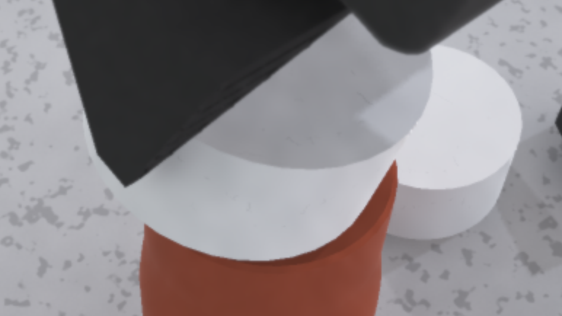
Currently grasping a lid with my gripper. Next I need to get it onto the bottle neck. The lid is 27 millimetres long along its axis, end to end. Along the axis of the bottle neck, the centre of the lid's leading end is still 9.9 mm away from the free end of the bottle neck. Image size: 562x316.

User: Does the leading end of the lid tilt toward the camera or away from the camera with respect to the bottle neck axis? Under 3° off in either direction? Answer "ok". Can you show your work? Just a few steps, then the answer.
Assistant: If it were straight, the lid would be seen about 41° from end-on
It's seen about 40° from end-on
Its back end leans 41 - 40 = 1° toward the camera, so its leading end points away from the camera
Final answer: ok

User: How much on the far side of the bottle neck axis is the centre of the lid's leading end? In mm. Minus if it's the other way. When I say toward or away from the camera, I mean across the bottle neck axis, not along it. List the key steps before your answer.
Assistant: Leading end at [234, 131], bottle neck at [269, 162]
Gap along the axis ≈ 9.9 mm
Pushed straight on, it lands at [232, 166]
Its miss has a component of 6.3 px toward the camera
Scale that way ≈ 4.12 px/mm
Offset = 6.3 / 4.12 = 1.5 mm
Final answer: -1.5

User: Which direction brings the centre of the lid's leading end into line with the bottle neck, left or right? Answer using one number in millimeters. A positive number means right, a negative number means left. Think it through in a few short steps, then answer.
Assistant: Leading end at [234, 131], bottle neck at [269, 162]
Gap along the axis ≈ 9.9 mm
Pushed straight on, it lands at [232, 166]
Its miss has a component of 36.9 px left
Scale that way ≈ 5.33 px/mm
Offset = 36.9 / 5.33 = 6.9 mm
Final answer: 6.9
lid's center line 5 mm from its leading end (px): [240, 114]
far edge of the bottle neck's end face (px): [274, 73]
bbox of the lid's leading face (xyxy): [83, 19, 375, 260]
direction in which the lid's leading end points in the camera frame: [-0.26, 0.52, 0.81]
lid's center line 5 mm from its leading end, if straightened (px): [234, 112]
